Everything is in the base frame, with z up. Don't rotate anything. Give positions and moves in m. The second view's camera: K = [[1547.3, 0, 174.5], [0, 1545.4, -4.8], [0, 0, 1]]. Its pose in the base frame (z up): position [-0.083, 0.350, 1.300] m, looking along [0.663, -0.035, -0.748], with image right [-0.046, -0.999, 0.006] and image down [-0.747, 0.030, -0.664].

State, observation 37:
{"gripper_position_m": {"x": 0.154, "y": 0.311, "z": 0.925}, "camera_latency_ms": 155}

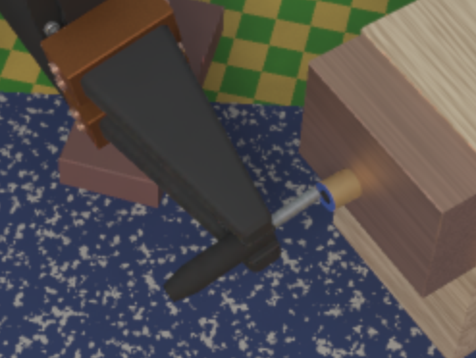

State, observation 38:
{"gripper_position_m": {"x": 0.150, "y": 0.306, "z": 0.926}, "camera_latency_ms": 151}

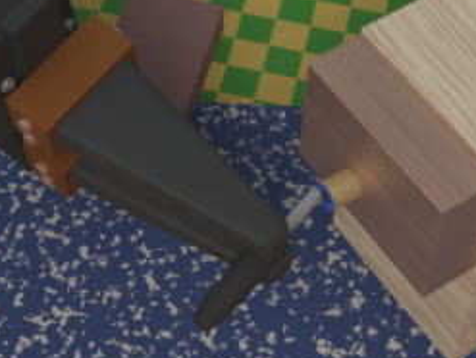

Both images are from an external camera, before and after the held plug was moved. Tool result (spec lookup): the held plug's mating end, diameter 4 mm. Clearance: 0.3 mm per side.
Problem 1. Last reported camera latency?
151 ms
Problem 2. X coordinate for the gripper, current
0.150 m
